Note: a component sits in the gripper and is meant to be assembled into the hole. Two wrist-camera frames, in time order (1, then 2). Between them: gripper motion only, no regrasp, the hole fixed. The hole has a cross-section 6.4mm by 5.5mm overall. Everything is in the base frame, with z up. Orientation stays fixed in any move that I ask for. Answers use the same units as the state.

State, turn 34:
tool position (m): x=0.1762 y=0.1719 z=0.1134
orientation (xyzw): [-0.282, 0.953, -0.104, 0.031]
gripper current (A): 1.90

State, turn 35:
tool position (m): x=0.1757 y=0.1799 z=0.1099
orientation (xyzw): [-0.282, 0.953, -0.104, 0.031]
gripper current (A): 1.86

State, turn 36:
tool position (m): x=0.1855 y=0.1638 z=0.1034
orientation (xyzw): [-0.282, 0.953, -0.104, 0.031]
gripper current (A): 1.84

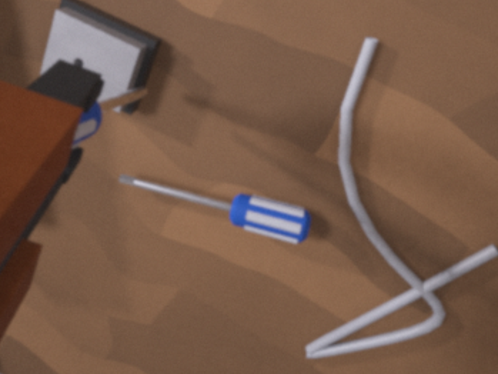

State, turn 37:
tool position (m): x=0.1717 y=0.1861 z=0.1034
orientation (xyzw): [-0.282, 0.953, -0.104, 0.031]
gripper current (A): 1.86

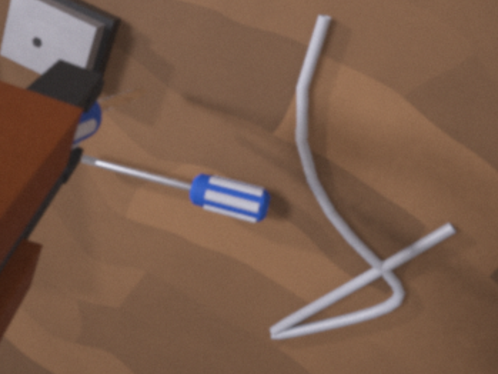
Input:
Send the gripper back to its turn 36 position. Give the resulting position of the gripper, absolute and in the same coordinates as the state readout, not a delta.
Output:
x=0.1855 y=0.1638 z=0.1034
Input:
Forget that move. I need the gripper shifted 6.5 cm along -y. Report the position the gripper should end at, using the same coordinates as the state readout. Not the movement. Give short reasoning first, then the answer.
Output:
Now at x=0.1717 y=0.1861 z=0.1034
Move by x=0.0000 y=-0.0650 z=0.0000
x: 0.1717 + 0.0000 = 0.1717
y: 0.1861 - 0.0650 = 0.1211
z: 0.1034 + 0.0000 = 0.1034
Answer: x=0.1717 y=0.1211 z=0.1034
